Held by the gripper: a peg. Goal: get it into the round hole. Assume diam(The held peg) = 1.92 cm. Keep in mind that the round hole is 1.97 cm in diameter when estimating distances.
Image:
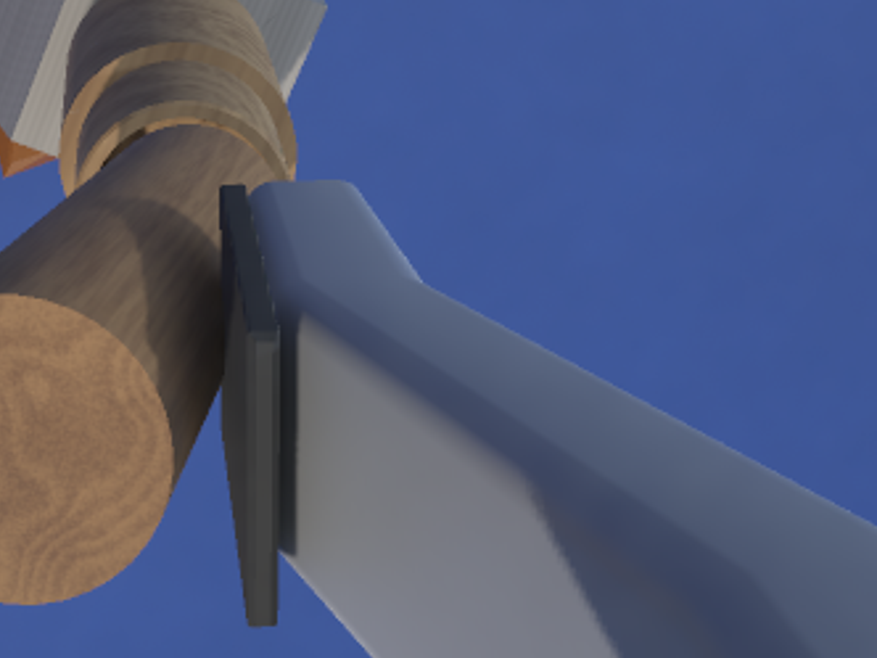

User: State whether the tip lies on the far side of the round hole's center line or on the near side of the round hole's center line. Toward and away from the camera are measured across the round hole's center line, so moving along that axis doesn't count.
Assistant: near side

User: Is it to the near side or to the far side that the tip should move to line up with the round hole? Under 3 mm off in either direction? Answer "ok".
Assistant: ok

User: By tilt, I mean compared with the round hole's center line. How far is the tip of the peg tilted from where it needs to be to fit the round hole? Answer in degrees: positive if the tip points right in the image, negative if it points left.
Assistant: +9.9°

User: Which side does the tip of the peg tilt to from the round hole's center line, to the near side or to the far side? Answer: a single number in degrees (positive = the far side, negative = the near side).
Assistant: 10.6

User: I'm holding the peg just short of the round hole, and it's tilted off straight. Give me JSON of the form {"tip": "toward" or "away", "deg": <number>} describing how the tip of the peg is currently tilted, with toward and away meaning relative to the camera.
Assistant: {"tip": "away", "deg": 10.6}
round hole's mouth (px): (184, 207)
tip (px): (191, 218)
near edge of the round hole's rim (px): (173, 118)
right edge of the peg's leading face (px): (285, 208)
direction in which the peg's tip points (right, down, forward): [0.12, -0.19, 0.97]
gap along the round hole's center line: 6.2 mm
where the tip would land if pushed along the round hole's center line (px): (188, 197)
